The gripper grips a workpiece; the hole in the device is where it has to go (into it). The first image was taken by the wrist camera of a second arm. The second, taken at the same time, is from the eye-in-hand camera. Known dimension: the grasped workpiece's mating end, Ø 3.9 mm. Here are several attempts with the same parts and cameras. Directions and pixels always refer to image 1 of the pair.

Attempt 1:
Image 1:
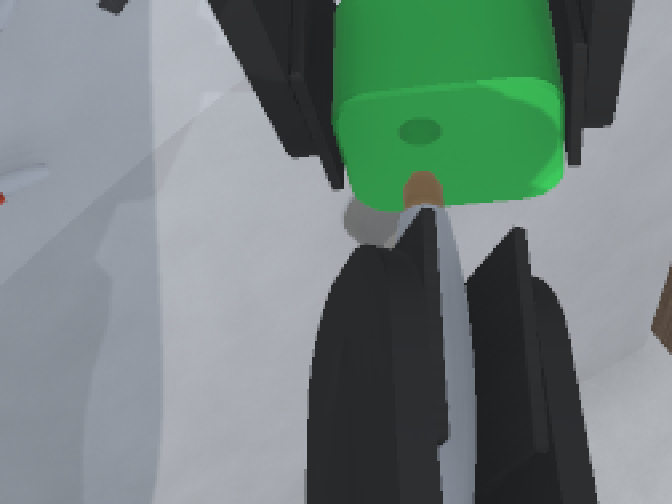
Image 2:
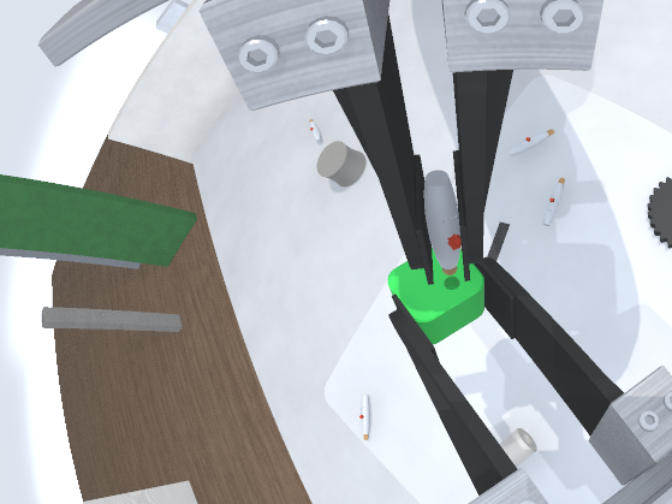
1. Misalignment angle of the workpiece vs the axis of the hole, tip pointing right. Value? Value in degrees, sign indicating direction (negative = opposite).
0.0
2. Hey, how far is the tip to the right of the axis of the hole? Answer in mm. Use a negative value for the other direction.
0.0
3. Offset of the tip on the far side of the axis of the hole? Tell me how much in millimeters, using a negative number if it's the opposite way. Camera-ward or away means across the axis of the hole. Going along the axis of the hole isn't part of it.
0.0
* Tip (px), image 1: (422, 177)
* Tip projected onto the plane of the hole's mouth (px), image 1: (420, 131)
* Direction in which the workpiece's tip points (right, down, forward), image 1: [-0.08, -0.93, 0.36]

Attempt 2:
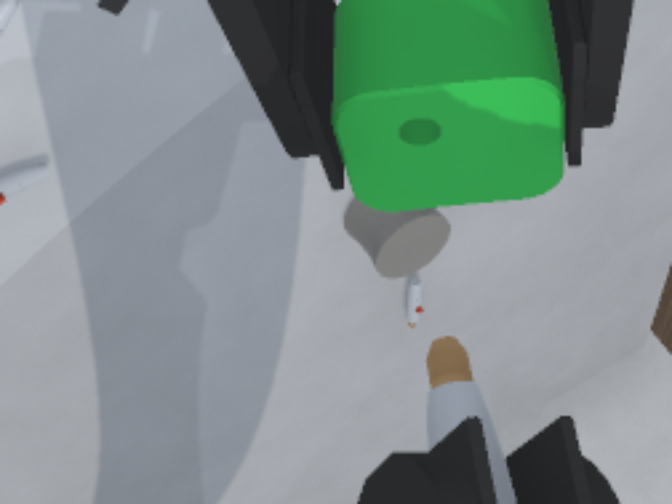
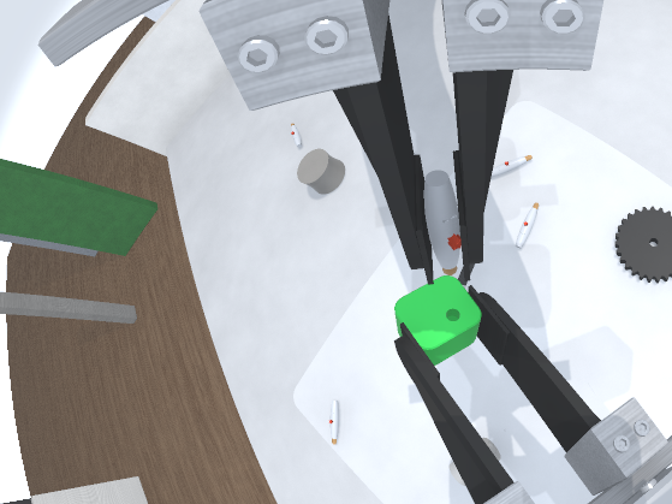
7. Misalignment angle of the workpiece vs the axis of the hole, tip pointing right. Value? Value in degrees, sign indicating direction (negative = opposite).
-6.3
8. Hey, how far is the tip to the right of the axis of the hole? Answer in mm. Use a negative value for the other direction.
1.2
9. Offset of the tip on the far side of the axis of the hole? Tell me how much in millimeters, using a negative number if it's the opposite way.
1.9
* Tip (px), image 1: (444, 342)
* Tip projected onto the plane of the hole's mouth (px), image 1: (432, 142)
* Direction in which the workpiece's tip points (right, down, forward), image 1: [-0.18, -0.94, 0.30]
